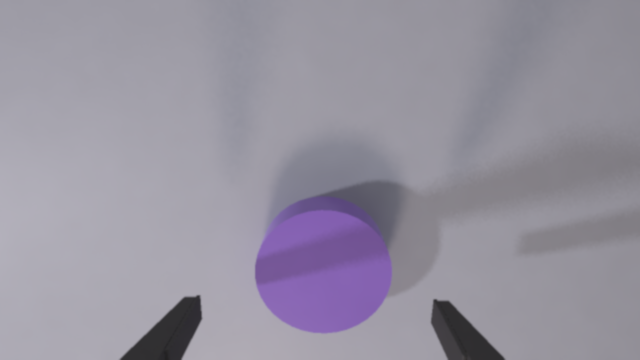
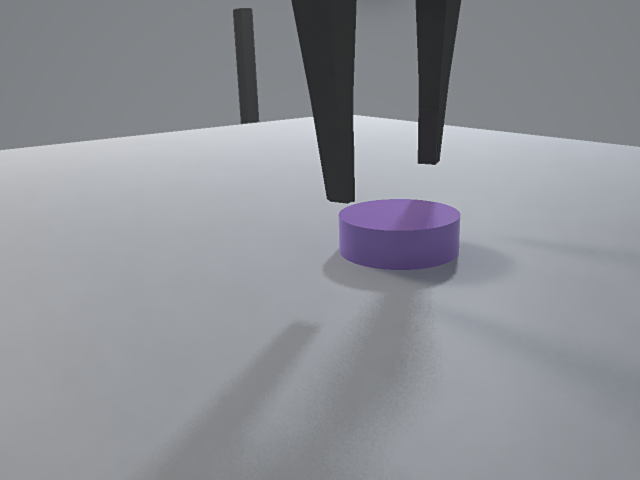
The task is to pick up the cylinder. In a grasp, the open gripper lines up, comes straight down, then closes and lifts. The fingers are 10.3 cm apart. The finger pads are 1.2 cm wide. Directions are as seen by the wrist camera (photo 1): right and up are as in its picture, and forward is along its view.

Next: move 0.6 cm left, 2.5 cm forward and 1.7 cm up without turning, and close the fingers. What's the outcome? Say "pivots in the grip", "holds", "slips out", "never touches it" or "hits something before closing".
holds
